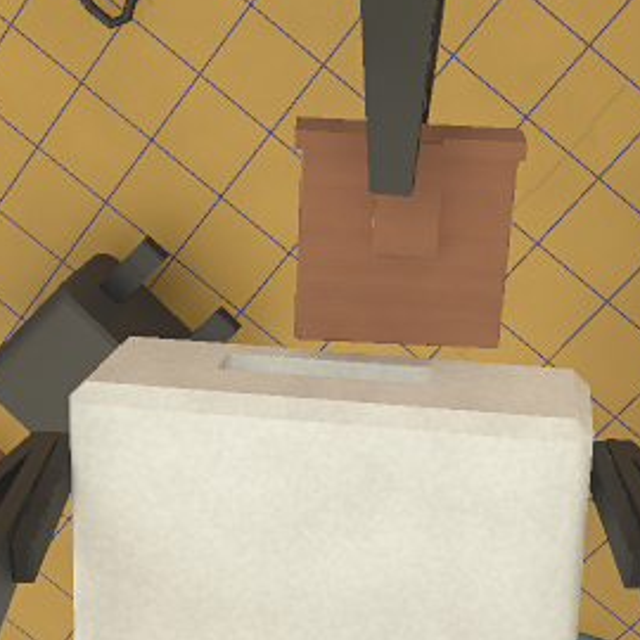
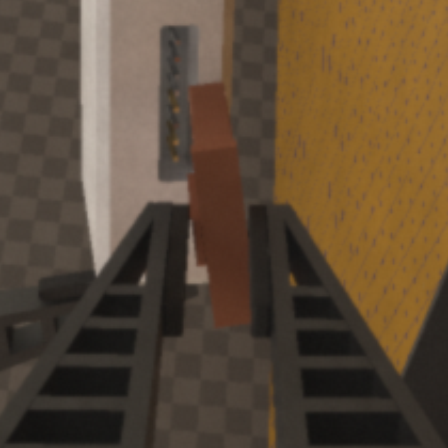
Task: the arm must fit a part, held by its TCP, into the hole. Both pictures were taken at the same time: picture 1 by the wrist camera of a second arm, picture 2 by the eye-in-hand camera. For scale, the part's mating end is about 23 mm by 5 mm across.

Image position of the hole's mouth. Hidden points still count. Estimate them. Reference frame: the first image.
(326, 368)
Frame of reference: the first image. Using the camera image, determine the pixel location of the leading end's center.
(396, 335)
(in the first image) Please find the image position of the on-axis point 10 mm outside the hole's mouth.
(328, 281)
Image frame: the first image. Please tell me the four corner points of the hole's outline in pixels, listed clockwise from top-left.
(228, 353), (433, 368), (429, 384), (216, 368)
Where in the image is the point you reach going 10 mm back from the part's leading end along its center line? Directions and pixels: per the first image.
(402, 253)
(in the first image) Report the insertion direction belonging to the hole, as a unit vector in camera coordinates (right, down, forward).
[-0.04, 0.97, 0.25]
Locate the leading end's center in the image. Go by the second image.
(215, 158)
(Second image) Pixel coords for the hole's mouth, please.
(178, 105)
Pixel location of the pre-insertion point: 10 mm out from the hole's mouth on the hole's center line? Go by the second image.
(188, 130)
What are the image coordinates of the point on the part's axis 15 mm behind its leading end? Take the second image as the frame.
(221, 205)
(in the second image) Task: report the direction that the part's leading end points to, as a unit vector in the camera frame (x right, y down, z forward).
[-0.10, -0.34, 0.93]
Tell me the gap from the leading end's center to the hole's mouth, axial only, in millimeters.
3
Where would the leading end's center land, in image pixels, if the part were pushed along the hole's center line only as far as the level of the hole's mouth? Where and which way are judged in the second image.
(212, 150)
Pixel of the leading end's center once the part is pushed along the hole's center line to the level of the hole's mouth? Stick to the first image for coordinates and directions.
(395, 358)
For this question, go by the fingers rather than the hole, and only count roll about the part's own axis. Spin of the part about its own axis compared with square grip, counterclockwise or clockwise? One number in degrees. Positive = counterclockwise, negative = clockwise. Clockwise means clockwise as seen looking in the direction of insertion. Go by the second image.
8
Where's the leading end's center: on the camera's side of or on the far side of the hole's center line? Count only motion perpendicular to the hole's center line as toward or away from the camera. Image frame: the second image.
far side
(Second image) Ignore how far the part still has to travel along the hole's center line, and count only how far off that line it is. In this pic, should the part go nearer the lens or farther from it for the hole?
Nearer
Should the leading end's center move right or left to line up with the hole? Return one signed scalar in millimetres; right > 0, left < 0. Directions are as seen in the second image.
-2
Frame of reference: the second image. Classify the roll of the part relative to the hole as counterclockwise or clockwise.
counterclockwise
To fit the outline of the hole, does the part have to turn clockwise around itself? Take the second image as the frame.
yes
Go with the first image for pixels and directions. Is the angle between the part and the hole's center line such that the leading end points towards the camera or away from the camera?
away
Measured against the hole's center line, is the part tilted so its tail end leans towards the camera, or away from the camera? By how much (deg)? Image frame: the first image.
6° towards
